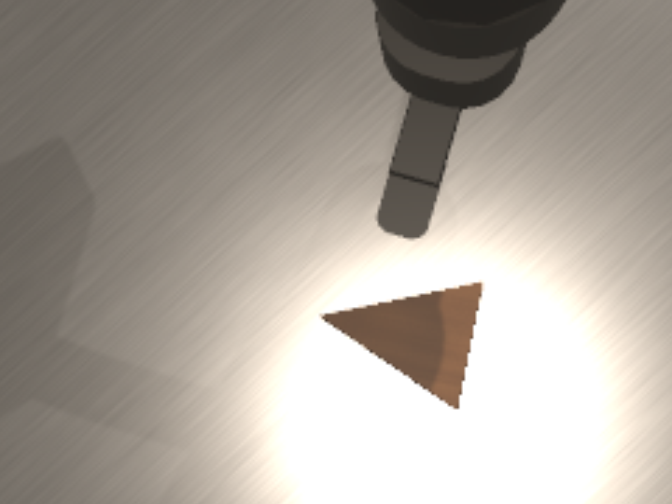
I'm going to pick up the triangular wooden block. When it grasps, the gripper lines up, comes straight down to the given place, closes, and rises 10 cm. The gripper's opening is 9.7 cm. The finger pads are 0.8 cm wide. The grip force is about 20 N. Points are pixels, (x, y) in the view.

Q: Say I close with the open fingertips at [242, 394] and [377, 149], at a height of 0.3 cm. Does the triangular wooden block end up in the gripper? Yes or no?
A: No
